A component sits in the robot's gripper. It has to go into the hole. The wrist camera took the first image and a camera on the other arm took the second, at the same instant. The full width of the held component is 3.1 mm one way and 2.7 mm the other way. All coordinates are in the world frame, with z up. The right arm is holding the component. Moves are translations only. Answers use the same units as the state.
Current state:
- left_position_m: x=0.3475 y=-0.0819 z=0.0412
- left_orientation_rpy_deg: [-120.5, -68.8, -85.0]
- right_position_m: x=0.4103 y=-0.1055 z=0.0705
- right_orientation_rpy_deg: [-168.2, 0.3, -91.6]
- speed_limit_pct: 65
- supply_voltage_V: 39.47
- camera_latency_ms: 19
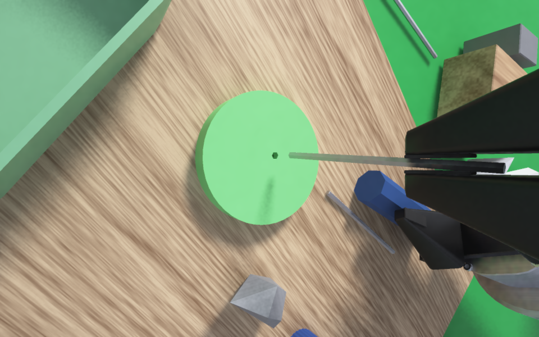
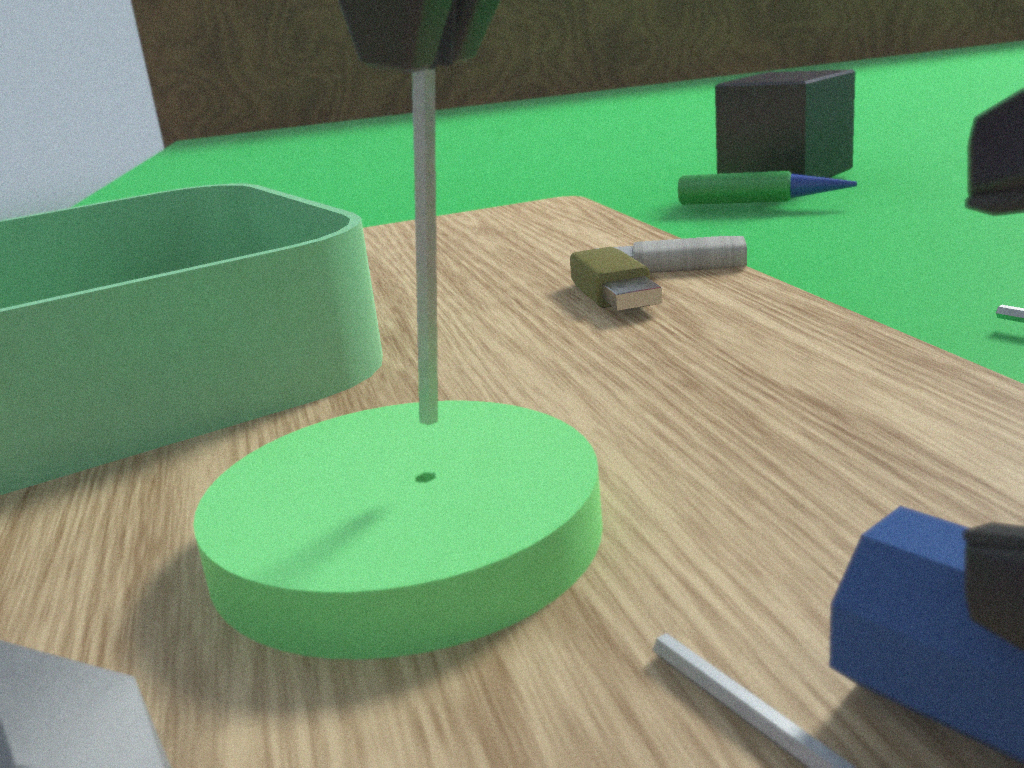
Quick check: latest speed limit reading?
65%

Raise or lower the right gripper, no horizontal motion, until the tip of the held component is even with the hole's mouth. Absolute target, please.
x=0.4103 y=-0.1055 z=0.0609

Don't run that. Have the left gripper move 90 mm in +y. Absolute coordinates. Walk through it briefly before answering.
Now at x=0.3475 y=-0.0819 z=0.0412
Move by x=0.0000 y=0.0900 z=0.0000
x: 0.3475 + 0.0000 = 0.3475
y: -0.0819 + 0.0900 = 0.0081
z: 0.0412 + 0.0000 = 0.0412
Answer: x=0.3475 y=0.0081 z=0.0412
